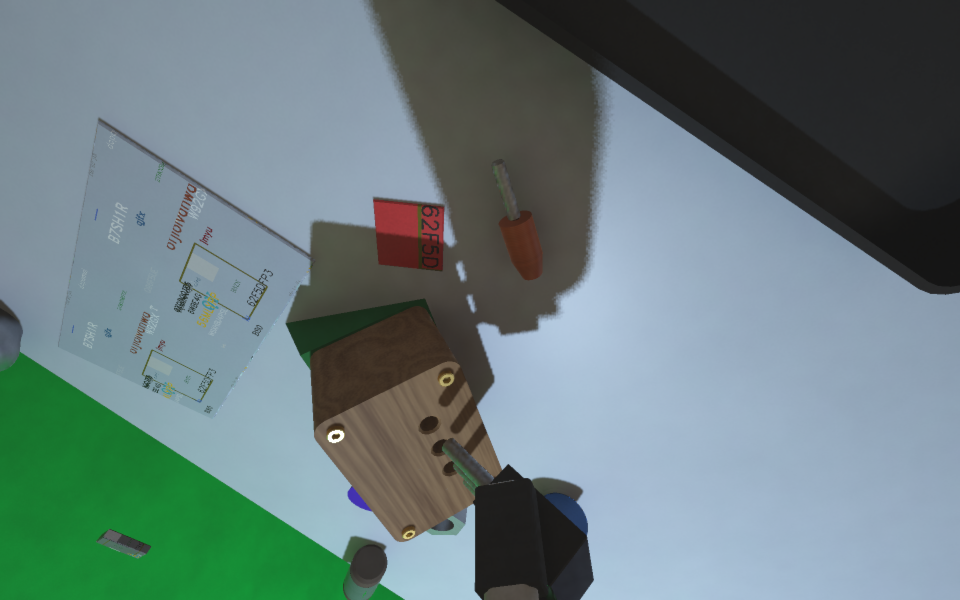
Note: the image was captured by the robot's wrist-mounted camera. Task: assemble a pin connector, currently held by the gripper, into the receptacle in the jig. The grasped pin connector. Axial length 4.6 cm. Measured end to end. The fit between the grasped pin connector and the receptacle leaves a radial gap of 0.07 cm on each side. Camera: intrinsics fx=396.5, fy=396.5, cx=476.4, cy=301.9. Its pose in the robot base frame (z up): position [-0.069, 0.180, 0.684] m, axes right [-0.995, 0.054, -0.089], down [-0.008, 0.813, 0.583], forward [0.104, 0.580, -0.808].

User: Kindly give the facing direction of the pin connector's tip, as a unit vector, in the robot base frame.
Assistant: [0.72, 0.03, -0.69]
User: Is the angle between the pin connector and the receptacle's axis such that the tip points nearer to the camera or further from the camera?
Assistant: Nearer
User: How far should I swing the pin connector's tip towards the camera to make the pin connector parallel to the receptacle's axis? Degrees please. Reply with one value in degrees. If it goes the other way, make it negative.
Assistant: -6.6
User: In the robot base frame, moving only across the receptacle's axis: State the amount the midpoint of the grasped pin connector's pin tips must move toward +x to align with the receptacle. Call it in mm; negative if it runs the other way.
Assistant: 2.9
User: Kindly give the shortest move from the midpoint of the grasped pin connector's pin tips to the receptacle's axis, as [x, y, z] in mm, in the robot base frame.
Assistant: [2.9, -0.2, 1.5]
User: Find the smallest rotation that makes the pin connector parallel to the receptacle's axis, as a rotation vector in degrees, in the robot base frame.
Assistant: [2, 19, 3]
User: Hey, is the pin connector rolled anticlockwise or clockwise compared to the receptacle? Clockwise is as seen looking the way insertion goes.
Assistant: Anticlockwise
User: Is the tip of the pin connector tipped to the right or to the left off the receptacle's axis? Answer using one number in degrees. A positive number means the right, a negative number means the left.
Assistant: -17.9
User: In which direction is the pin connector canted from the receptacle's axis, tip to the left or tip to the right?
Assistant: Left
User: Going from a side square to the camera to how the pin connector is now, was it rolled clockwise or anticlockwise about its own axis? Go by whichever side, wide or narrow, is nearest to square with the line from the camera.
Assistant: Clockwise
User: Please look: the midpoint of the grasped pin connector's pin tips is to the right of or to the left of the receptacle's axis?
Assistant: Right
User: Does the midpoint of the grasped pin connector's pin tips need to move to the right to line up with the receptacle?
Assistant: No
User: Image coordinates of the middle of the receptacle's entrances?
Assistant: (441, 447)
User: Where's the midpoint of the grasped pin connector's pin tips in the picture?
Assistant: (458, 462)
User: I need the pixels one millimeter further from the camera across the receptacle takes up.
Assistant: 2.0
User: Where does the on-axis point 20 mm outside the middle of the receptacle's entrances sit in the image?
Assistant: (462, 498)
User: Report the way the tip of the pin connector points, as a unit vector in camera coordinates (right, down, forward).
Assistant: [-0.66, -0.38, 0.65]
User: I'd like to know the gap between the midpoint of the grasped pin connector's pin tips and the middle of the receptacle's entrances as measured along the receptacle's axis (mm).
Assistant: 7.9 mm
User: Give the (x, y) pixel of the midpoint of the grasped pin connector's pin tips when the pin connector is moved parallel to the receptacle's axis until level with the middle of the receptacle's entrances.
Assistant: (450, 444)
